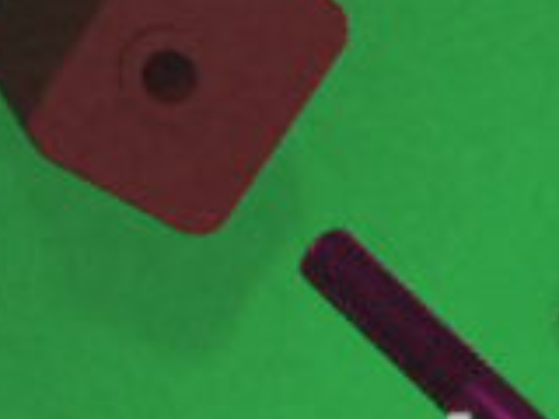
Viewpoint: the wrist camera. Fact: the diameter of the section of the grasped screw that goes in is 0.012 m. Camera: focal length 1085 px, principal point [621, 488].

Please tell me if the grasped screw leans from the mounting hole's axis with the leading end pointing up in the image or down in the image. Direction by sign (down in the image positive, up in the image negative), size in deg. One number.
-22
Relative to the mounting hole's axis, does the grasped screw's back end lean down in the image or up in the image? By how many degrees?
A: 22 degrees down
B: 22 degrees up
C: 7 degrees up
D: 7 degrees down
A
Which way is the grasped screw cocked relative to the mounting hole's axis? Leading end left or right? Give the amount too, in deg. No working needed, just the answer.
15 degrees left
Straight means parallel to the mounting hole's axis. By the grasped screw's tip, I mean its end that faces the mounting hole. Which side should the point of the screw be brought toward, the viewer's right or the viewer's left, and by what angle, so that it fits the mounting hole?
The viewer's right, 15°
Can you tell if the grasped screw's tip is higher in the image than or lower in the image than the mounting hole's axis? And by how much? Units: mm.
3.6 mm lower
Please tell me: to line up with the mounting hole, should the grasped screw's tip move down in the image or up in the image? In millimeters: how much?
3.6 mm up
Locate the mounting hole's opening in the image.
[170, 77]
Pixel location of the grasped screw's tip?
[324, 253]
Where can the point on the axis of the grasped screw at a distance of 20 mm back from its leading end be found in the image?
[400, 325]
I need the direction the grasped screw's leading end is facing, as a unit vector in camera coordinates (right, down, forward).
[-0.72, -0.67, 0.19]
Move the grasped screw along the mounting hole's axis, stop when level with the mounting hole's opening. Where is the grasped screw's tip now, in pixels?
[176, 93]
